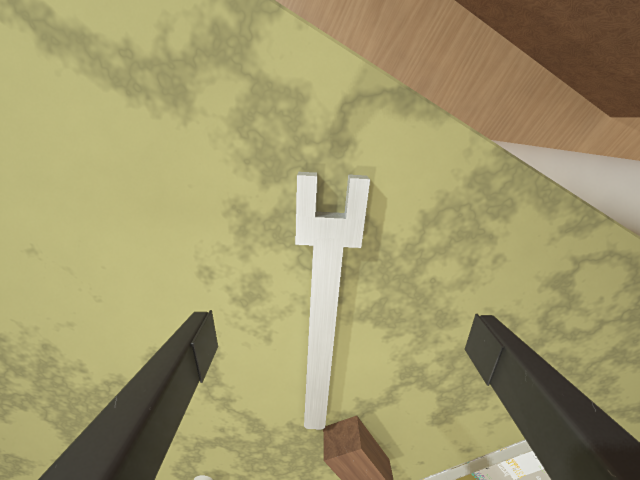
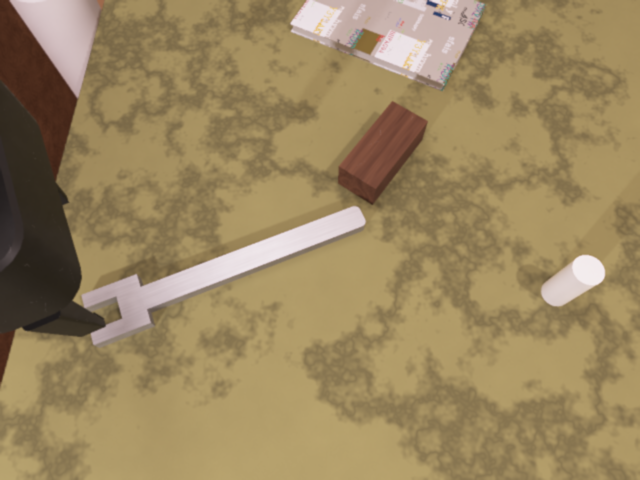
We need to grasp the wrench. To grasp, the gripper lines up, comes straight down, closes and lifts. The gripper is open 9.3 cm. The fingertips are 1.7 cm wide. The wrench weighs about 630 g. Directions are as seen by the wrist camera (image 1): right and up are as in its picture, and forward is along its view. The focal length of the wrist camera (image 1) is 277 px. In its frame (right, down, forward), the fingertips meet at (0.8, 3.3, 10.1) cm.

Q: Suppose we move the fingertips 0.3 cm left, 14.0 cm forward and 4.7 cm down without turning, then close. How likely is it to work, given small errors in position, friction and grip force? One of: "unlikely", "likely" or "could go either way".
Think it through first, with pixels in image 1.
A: Open fingertips: (272, 331) and (379, 332)
Their height above the table: 0.6 cm
Way in: clear.
The fingers overlap it by 0.6 cm from their tips.
Width at the pads: 2.1 cm
Once gripped, the pads press on it head-on.
Weight: about 630 g
Center of mass: (322, 315), 1.8 cm horizontally from the middle of where it's gripped
The pads can hold that.
Answer: likely

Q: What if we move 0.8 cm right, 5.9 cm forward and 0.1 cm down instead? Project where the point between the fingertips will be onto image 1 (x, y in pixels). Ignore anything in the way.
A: (348, 298)

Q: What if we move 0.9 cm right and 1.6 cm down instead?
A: (368, 373)
